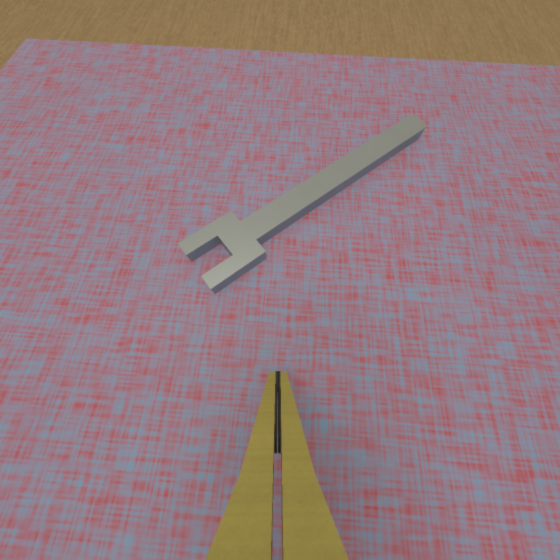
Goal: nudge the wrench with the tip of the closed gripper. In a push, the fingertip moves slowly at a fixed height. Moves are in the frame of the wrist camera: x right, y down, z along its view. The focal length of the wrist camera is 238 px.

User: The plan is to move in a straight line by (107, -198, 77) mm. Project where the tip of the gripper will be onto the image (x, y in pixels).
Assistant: (398, 118)

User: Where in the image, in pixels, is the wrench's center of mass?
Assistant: (311, 193)

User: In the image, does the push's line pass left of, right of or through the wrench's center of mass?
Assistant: Right of it

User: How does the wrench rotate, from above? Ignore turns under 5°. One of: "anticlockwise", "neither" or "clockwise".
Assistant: anticlockwise

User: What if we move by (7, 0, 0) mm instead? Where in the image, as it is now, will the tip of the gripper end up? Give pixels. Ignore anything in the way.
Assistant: (290, 376)

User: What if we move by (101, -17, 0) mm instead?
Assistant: (457, 347)

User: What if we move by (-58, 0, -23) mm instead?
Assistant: (154, 396)

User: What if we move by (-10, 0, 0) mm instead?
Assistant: (260, 376)

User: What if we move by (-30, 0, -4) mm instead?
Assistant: (222, 379)
